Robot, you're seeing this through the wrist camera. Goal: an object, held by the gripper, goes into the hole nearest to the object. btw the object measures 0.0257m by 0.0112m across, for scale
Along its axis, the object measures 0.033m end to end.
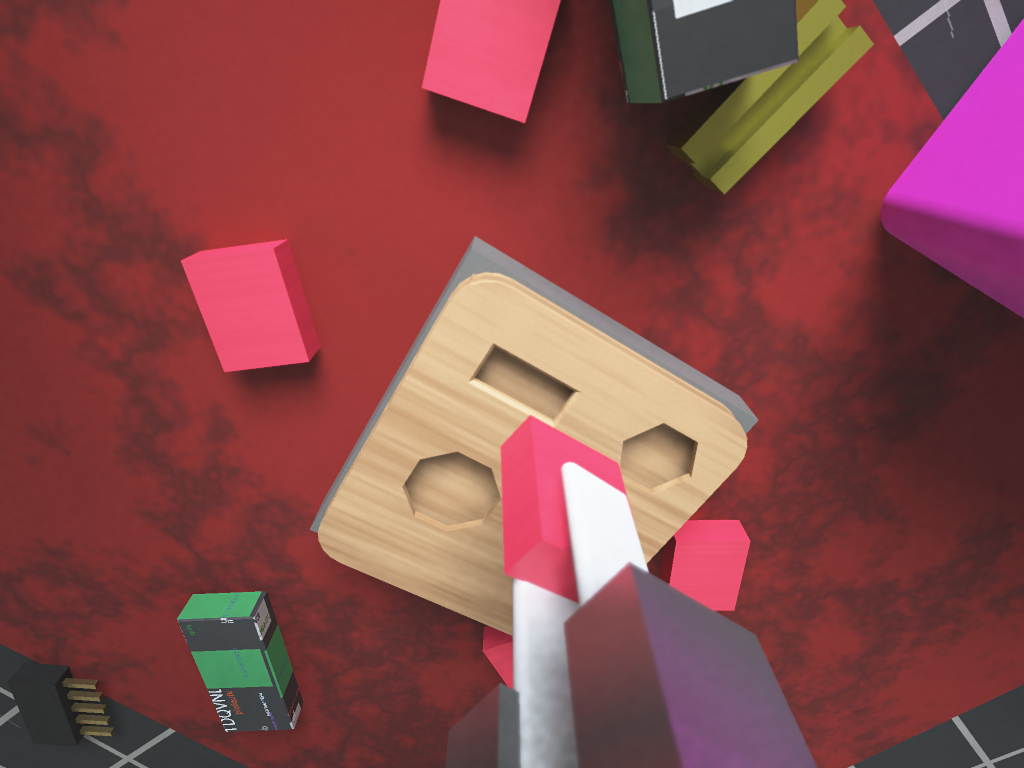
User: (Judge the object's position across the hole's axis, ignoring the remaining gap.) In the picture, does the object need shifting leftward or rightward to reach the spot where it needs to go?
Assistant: It needs shifting leftward.
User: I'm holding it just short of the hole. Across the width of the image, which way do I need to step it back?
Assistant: To the left.
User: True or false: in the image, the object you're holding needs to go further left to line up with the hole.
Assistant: True
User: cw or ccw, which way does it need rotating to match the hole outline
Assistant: ccw
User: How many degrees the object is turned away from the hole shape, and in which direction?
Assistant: 4° clockwise
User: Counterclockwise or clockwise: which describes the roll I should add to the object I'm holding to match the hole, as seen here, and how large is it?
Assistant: Counterclockwise, 4°.
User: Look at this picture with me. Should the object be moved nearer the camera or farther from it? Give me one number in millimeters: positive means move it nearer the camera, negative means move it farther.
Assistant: +3.4 mm
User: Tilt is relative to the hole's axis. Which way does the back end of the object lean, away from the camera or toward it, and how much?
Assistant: Away from the camera, 10 degrees.
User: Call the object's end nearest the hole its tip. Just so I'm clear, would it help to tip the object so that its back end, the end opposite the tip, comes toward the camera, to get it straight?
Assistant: Yes
